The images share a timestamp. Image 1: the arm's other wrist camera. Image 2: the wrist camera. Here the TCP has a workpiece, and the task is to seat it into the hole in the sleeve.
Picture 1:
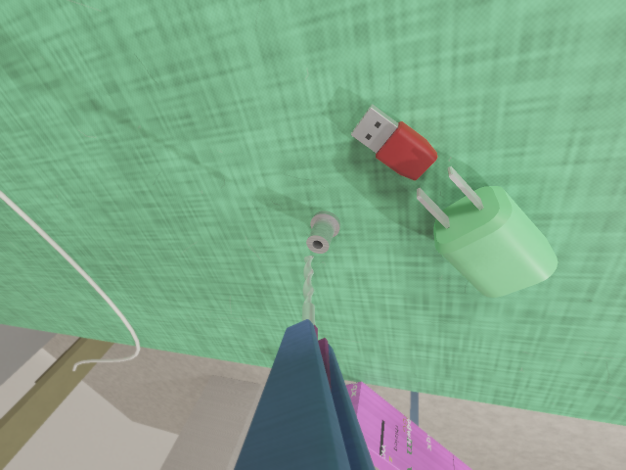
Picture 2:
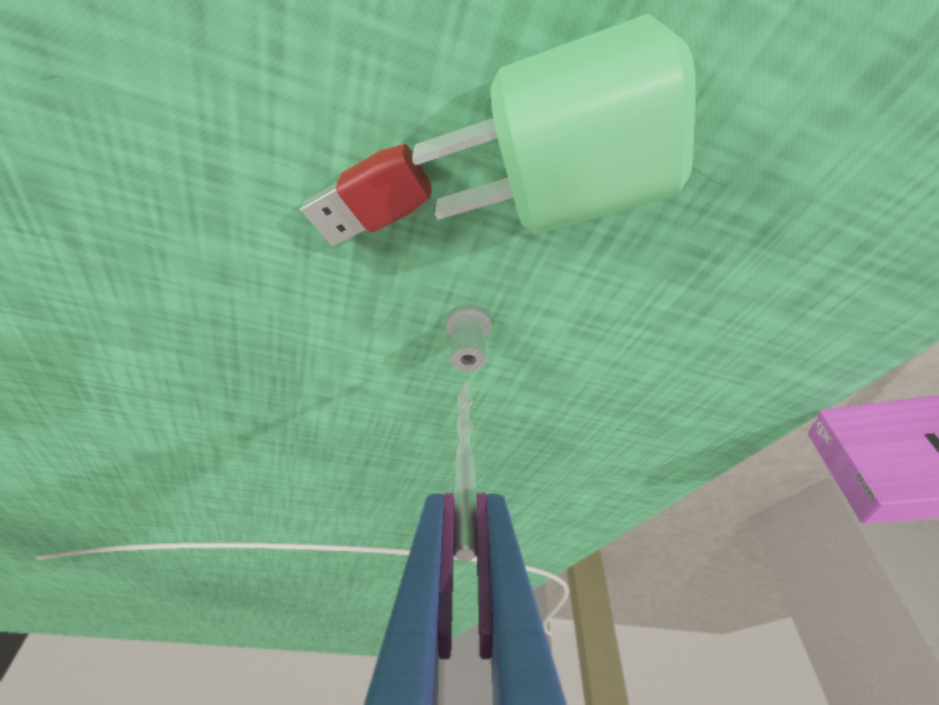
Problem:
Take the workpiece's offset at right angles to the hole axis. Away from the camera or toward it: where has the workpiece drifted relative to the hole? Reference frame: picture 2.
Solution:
Away from it
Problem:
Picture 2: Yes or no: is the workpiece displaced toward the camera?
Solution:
No
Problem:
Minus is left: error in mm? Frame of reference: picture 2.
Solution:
-0.8 mm
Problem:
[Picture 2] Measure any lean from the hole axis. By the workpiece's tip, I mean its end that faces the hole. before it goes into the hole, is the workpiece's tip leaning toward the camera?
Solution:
no
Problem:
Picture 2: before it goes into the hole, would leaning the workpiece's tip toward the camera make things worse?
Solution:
no
